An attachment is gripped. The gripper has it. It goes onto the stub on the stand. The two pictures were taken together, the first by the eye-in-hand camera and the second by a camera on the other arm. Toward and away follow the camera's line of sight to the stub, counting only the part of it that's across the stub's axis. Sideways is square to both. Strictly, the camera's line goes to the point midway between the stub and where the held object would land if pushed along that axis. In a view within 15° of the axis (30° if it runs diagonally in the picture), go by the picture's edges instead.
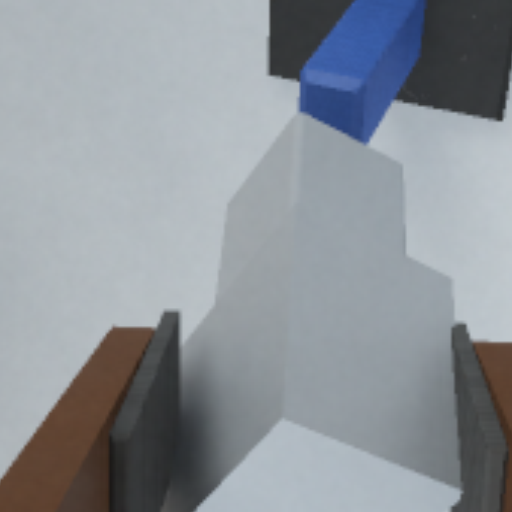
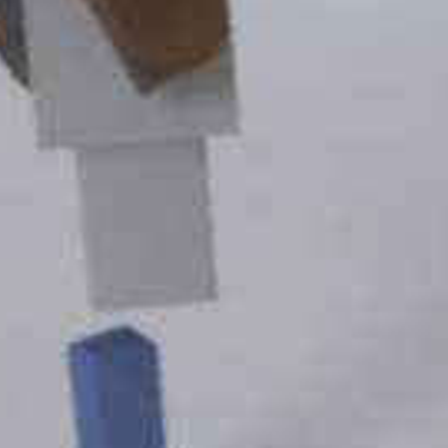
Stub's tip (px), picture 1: (327, 119)
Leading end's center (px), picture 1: (313, 186)
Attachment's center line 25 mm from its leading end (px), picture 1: (307, 321)
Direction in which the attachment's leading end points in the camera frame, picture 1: [0.00, -0.70, 0.71]
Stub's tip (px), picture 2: (111, 339)
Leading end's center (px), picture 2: (154, 300)
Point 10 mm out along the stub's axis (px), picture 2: (105, 280)
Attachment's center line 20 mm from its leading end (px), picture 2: (142, 172)
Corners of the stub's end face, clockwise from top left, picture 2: (71, 340), (128, 322), (151, 337), (93, 356)
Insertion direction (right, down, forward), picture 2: [0.07, 0.90, 0.42]
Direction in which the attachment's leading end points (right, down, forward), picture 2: [0.09, 0.99, 0.12]
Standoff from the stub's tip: 4.2 mm
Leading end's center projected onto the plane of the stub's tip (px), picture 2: (156, 324)
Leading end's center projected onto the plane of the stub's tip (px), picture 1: (323, 171)

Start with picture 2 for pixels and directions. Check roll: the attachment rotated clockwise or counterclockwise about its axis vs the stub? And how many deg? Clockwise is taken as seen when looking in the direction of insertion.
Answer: 29.7° clockwise

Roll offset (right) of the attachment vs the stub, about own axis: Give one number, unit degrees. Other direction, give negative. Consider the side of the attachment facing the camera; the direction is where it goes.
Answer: -29.7

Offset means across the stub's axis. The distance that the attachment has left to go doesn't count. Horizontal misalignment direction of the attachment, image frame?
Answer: right

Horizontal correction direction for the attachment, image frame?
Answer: left

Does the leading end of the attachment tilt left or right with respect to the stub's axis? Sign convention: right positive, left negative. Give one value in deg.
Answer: 0.0

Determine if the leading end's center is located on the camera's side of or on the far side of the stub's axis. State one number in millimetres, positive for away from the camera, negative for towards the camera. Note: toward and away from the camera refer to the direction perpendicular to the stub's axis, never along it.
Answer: +3.6

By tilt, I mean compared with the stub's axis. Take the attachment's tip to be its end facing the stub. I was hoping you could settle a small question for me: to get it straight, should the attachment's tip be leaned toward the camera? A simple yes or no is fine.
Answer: No

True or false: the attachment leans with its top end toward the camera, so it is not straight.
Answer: False

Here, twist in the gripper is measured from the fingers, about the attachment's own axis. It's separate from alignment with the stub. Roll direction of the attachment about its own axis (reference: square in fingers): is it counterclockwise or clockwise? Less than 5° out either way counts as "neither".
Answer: Clockwise

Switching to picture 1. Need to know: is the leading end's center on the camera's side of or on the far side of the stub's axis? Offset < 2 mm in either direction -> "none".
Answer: Far side

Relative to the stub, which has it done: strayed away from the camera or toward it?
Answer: away

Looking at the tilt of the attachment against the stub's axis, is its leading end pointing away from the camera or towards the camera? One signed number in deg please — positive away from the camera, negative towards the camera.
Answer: -0.9
